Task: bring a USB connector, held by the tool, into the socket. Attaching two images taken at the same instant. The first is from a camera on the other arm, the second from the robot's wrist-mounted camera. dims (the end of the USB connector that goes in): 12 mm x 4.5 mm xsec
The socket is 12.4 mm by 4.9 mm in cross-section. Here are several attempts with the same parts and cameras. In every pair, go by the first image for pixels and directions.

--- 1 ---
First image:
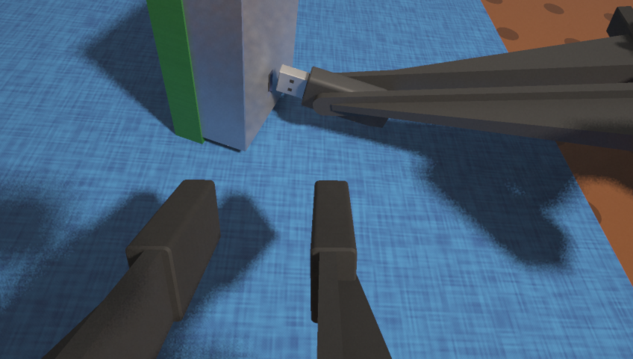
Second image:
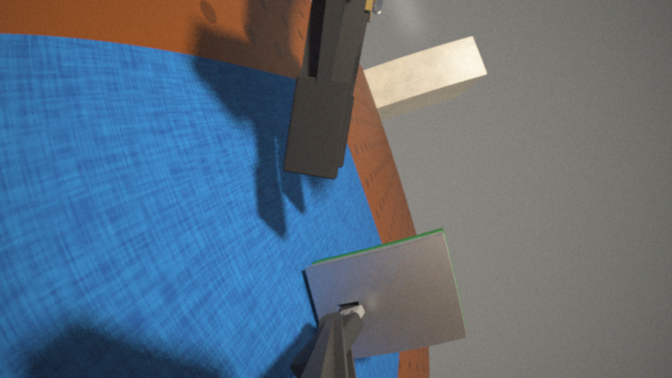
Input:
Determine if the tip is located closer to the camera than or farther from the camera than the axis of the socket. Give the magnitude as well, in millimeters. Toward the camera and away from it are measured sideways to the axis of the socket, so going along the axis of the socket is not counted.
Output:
closer, 0.7 mm
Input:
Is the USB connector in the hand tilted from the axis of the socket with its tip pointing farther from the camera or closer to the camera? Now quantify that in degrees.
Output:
closer, 11°
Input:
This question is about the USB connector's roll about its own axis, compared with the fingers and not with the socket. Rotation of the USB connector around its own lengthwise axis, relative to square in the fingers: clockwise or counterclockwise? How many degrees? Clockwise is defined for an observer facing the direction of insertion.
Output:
counterclockwise, 10°
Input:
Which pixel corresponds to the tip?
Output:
[278, 77]
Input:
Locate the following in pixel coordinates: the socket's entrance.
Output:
[270, 83]
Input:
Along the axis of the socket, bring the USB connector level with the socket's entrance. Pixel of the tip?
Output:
[272, 75]

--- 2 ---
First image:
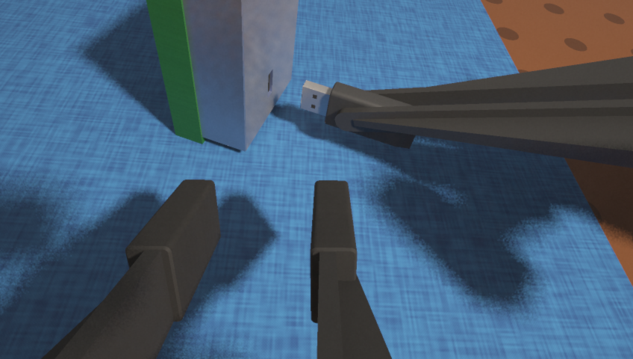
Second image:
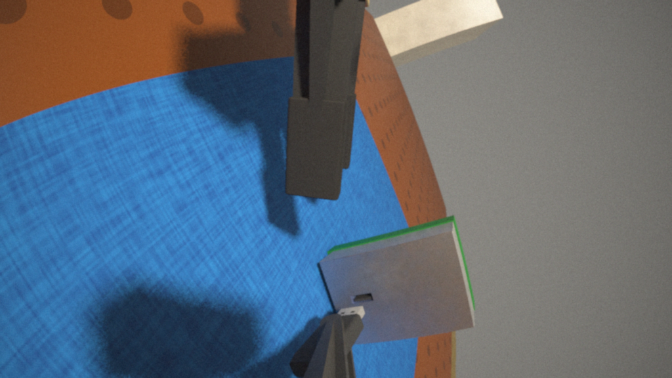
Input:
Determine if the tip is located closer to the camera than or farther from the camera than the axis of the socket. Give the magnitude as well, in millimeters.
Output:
0.0 mm
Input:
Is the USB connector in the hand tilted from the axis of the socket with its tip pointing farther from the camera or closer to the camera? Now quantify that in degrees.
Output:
0°
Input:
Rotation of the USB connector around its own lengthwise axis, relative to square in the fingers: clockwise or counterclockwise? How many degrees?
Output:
0°
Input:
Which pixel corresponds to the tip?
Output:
[303, 94]
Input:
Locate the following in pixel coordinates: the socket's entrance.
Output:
[270, 83]
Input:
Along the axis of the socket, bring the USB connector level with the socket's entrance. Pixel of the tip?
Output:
[270, 83]

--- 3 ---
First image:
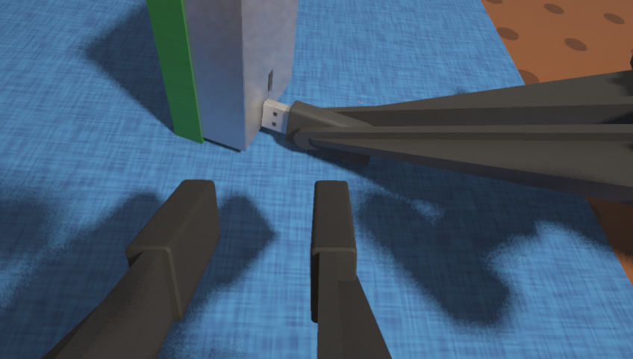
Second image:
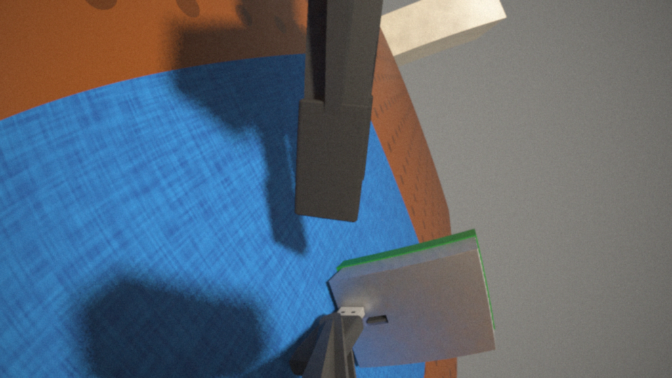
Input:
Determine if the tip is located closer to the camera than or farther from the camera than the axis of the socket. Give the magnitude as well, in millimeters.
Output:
farther, 1.1 mm
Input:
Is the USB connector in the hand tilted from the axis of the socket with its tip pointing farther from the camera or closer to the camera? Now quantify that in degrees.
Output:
0°
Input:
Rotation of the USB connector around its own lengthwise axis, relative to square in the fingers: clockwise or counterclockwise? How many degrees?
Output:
clockwise, 7°
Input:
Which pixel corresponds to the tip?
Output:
[264, 112]
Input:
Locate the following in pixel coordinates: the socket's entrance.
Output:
[270, 83]
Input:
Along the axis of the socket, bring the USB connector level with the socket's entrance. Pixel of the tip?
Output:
[262, 112]
